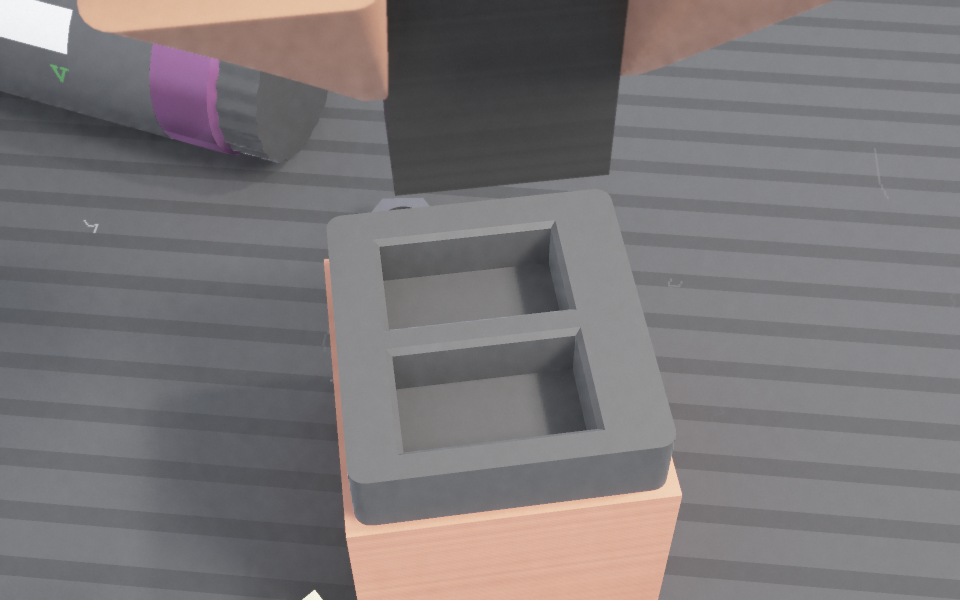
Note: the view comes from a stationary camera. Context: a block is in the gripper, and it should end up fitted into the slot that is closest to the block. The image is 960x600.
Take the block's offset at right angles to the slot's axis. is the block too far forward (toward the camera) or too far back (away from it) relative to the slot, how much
too far forward, 1.3 mm
